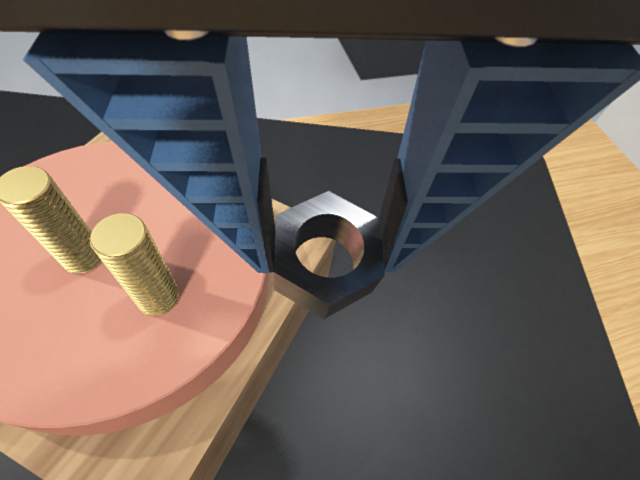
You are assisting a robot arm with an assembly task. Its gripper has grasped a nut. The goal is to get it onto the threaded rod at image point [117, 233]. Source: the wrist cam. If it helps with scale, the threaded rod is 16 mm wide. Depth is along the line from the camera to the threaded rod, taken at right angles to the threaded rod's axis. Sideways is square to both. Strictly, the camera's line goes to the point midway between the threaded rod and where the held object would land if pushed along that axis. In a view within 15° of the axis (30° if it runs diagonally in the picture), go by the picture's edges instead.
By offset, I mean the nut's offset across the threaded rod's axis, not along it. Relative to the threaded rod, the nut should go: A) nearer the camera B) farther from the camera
B
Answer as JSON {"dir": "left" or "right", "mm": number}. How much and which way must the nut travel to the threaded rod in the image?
{"dir": "left", "mm": 52}
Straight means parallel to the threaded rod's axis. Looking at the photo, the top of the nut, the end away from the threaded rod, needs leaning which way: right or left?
right
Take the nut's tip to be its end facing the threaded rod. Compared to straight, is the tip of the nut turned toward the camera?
No
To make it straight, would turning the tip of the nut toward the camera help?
Yes
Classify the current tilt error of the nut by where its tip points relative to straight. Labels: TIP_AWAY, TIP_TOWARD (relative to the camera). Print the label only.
TIP_AWAY
